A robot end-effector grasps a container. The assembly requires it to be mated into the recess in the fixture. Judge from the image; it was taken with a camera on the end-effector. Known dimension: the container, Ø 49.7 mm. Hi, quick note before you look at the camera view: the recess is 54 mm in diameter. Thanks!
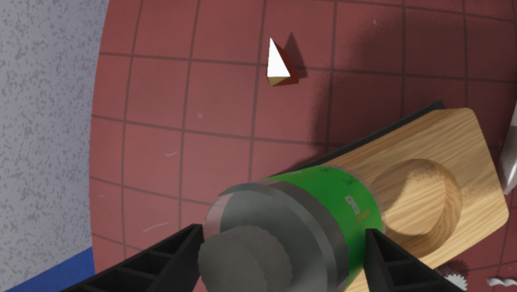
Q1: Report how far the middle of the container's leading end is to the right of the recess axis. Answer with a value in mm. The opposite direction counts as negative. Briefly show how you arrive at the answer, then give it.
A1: Leading end at [331, 218], recess at [413, 211]
Gap along the axis ≈ 10.9 mm
Pushed straight in, it lands at [330, 211]
Its miss has a component of 84.2 px to the left
Scale that way ≈ 2.06 px/mm
Offset = 84.2 / 2.06 = 40.9 mm
So: -40.9

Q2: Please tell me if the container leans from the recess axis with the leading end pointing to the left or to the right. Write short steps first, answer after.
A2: Leading end at [331, 218]
50 mm back along its center line: [264, 258]
If it were straight, that would be at [343, 271]
The difference has a component of 80.1 px to the left
At about 3.41 px/mm, that's 80.1 / 3.41 = 23.5 mm
Its rear end leans asin(23.5 / 50) = 28° that way, so its leading end points to the right
So: right

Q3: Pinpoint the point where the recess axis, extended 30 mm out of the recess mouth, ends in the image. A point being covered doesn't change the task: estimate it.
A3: [436, 231]
